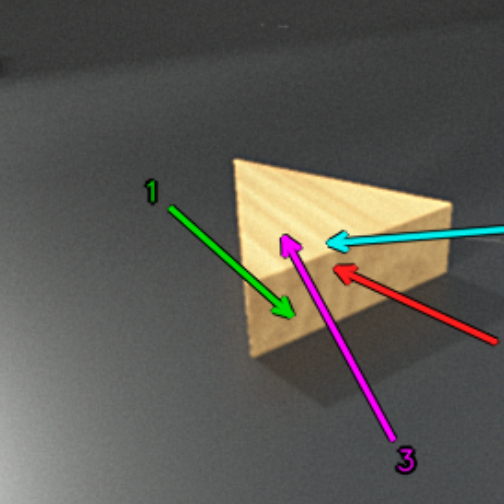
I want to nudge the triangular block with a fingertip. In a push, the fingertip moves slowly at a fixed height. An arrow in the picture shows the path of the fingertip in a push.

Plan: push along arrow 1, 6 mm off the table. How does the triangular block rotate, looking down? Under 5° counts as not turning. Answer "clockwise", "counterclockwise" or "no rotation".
counterclockwise
